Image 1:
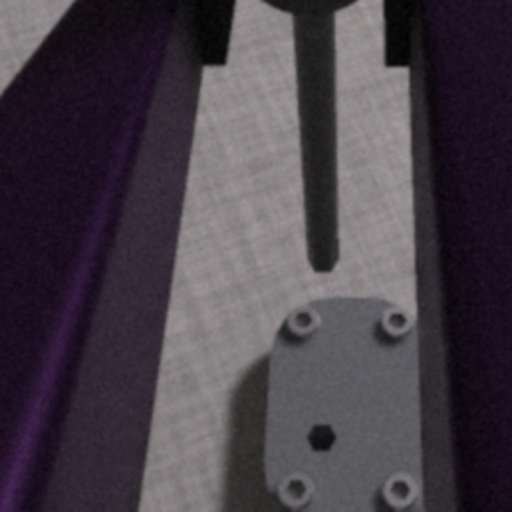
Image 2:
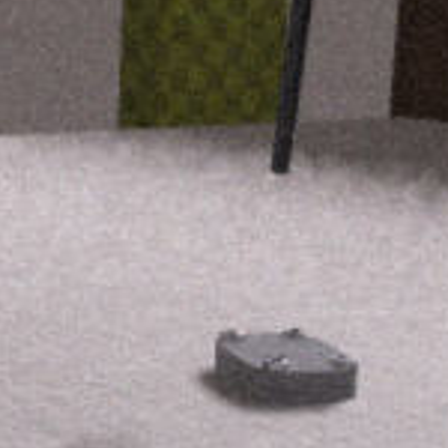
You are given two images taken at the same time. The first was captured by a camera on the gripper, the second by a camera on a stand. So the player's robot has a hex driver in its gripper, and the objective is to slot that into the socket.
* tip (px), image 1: (323, 260)
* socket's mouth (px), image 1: (321, 437)
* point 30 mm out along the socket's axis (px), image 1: (320, 346)
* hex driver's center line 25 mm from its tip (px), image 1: (320, 189)
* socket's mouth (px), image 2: (276, 357)
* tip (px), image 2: (279, 172)
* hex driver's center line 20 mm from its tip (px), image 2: (290, 89)
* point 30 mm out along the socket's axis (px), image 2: (284, 233)
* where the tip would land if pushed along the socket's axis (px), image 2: (267, 350)
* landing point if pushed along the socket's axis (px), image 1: (324, 399)
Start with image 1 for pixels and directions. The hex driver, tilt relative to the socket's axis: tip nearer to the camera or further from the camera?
further
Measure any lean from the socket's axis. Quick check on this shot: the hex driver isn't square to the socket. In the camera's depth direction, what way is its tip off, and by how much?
Away from the camera, 10°
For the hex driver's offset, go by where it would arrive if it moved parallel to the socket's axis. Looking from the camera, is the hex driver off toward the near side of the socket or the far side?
Far side
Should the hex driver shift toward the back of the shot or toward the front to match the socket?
Toward the front
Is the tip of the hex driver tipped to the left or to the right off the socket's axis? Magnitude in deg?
1 degree right
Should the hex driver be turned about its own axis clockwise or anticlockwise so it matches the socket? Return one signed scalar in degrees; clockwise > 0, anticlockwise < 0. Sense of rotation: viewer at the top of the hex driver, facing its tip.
0
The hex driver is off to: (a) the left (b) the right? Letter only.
b
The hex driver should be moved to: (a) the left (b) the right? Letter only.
a
